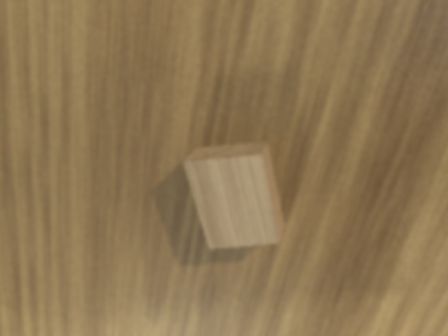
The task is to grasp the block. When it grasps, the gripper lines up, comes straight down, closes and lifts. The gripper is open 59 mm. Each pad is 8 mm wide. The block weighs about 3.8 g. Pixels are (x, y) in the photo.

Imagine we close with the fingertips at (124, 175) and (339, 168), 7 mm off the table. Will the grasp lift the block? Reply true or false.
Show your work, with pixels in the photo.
Way in: clear.
The fingers overlap it by 5 mm from their tips.
Width at the pads: 20 mm
Once gripped, the pads press on it head-on.
Weight: about 3.8 g
Center of mass: (238, 196), 8 mm horizontally from the middle of where it's gripped
The pads can hold that.
Answer: true
